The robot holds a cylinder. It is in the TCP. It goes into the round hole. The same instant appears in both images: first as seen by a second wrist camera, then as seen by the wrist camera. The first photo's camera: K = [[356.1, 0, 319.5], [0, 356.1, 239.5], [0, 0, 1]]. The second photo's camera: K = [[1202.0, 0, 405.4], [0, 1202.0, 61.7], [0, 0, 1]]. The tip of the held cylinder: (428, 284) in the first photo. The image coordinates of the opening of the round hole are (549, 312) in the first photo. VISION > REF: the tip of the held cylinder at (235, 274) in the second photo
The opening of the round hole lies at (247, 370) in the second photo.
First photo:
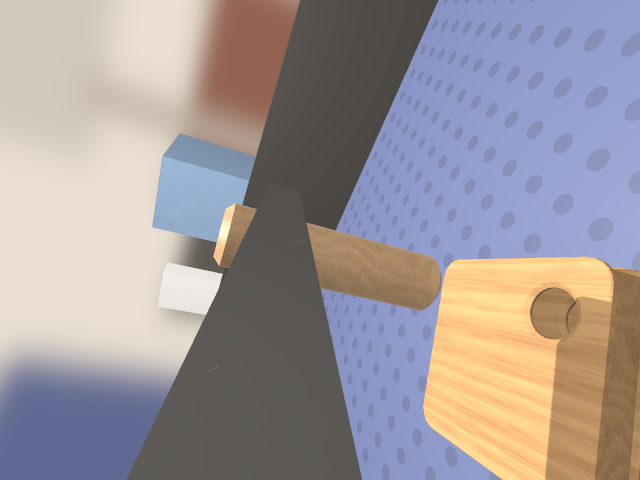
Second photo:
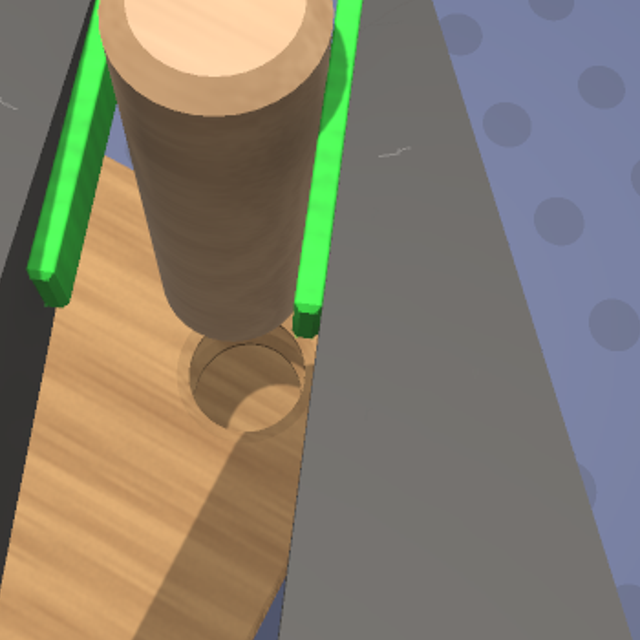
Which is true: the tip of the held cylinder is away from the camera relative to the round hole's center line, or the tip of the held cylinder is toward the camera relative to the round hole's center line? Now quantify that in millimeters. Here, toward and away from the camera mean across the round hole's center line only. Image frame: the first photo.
1.0 mm away
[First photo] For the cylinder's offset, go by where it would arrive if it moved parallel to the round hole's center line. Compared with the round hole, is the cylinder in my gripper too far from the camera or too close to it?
It's too far from the camera.
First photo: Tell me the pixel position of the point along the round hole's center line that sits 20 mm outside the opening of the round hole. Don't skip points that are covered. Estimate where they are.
(502, 300)
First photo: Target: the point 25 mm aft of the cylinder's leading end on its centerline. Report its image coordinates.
(352, 265)
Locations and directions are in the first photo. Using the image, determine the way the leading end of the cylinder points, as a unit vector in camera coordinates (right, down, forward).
[0.93, 0.24, 0.26]
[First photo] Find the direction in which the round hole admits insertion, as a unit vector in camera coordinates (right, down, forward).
[0.93, 0.24, 0.27]
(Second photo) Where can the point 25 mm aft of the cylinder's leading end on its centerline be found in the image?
(230, 194)
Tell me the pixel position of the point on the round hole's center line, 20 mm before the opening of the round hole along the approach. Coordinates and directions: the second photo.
(246, 336)
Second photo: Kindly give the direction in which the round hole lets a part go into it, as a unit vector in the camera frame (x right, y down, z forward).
[-0.11, 0.45, 0.88]
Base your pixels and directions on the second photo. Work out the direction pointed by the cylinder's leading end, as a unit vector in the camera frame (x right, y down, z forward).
[-0.10, 0.47, 0.88]
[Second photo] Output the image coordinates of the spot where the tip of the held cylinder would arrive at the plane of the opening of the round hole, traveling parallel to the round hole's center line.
(240, 368)
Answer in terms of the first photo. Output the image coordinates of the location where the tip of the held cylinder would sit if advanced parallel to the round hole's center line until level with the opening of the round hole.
(546, 312)
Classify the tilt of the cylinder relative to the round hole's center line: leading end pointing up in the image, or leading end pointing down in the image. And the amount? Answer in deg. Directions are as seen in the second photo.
1° down
